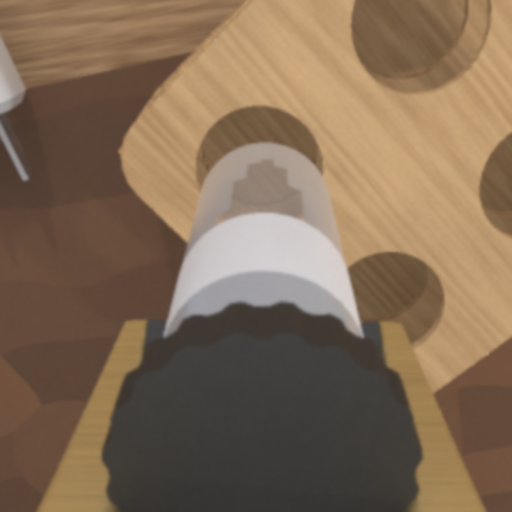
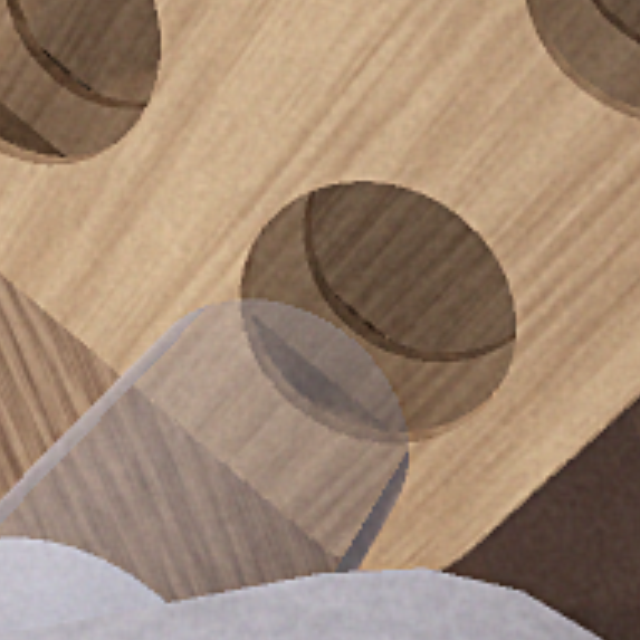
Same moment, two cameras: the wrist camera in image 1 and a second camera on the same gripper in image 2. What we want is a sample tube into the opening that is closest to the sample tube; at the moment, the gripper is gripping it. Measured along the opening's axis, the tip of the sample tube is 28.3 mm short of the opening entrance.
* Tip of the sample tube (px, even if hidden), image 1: [264, 207]
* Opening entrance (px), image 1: [259, 171]
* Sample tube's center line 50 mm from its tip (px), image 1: [263, 319]
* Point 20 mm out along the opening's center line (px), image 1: [258, 198]
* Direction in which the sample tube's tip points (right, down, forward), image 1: [-0.01, -0.49, 0.87]
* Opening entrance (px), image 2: [373, 316]
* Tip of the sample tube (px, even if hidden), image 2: [271, 427]
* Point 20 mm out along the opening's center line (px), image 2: [310, 400]
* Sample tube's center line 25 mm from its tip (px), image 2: [161, 571]
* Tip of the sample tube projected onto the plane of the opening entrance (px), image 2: [364, 305]
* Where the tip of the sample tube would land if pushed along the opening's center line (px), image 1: [265, 168]
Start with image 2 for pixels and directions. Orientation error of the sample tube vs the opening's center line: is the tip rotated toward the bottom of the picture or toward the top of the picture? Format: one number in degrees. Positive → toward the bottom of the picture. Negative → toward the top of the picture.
0
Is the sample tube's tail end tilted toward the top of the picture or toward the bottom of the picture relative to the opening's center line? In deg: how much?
0 deg
